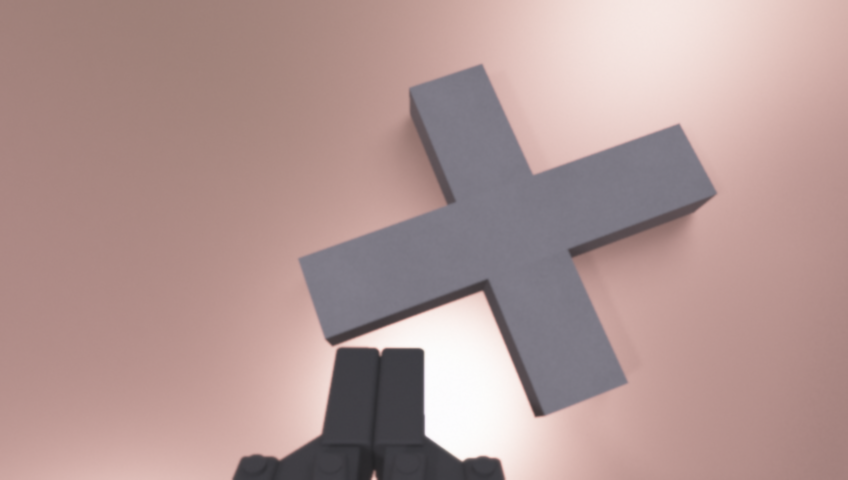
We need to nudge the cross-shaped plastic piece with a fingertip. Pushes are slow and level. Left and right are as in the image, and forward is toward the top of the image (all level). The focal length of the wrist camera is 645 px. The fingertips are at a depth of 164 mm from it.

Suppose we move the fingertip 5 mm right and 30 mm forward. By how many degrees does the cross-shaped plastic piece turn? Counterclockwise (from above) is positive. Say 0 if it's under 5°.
-20
